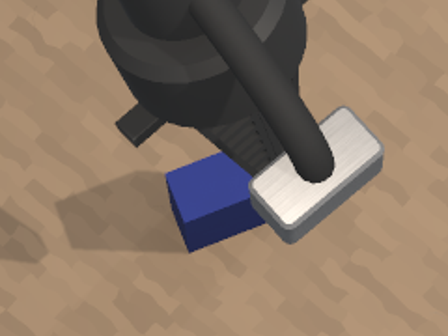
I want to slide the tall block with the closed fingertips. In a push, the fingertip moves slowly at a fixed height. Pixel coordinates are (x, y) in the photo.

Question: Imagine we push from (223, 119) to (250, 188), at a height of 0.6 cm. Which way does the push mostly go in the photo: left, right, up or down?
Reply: down

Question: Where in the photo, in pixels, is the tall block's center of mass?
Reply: (219, 199)

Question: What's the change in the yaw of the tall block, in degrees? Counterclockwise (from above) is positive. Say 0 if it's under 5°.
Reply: -20
